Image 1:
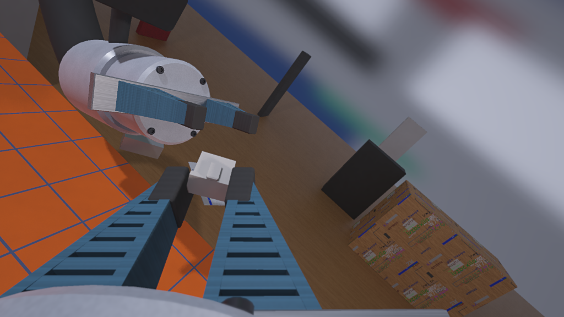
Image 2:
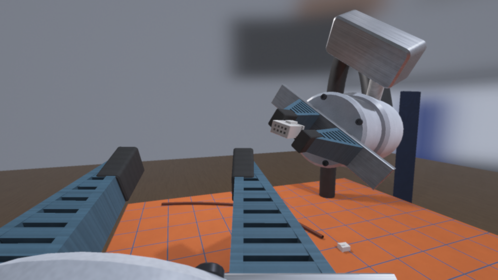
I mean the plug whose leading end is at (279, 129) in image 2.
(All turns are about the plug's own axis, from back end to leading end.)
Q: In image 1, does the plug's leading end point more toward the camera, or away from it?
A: away
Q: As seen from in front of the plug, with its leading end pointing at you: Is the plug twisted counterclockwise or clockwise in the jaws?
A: counterclockwise
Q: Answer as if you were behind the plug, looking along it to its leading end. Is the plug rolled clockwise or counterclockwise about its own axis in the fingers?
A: clockwise
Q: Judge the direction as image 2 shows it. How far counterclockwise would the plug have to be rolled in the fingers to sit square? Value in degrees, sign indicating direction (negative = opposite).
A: -20
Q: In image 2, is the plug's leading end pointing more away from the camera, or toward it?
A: toward
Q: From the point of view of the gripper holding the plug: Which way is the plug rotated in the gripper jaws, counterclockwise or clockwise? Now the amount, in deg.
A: 20° clockwise
